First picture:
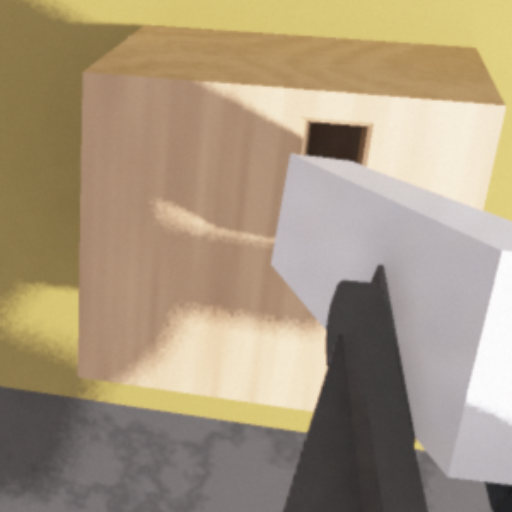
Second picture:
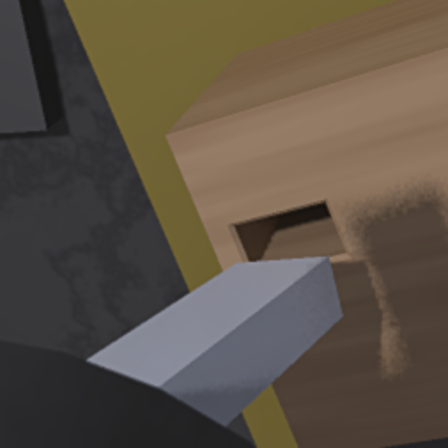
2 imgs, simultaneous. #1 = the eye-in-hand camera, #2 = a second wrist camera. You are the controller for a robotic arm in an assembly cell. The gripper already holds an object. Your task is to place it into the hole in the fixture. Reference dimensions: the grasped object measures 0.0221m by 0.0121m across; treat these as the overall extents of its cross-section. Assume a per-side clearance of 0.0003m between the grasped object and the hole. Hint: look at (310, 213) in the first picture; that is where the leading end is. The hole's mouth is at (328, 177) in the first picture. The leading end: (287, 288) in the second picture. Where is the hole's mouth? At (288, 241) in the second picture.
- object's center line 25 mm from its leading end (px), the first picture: (339, 233)
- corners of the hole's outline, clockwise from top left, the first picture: (305, 121), (368, 127), (351, 231), (292, 225)
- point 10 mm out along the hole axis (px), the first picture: (326, 192)
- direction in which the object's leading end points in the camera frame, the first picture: [0.01, -0.28, 0.96]
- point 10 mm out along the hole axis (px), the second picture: (279, 263)
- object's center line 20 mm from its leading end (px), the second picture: (239, 325)
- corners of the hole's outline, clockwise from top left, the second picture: (232, 227), (325, 203), (345, 255), (253, 277)
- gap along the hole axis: 17.1 mm
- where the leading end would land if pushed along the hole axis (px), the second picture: (302, 248)
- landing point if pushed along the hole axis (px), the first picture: (315, 187)

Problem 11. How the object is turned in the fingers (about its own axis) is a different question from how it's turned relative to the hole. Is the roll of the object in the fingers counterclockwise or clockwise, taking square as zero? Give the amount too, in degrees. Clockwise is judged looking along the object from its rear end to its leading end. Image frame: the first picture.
2.2° clockwise

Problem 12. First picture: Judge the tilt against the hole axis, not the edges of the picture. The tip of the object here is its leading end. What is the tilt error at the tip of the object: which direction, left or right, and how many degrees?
Left, 12.7°

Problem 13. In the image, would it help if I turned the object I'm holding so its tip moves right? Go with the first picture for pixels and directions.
Yes

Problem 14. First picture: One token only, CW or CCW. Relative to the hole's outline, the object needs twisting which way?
CCW

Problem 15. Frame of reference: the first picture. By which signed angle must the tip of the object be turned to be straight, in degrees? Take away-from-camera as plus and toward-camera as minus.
-12.1°

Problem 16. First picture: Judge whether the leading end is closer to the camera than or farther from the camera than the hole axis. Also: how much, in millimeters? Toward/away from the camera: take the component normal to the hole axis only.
2.6 mm farther

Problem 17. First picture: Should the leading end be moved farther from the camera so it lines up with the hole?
no

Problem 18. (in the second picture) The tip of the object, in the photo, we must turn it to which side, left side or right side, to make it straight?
left

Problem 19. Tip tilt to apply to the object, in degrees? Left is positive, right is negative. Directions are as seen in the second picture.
+17.3°

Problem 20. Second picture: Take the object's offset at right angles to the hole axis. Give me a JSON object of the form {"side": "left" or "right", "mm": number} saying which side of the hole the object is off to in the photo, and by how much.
{"side": "right", "mm": 3.5}

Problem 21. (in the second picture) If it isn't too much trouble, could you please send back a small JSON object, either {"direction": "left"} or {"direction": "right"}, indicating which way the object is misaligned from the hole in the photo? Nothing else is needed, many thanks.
{"direction": "right"}
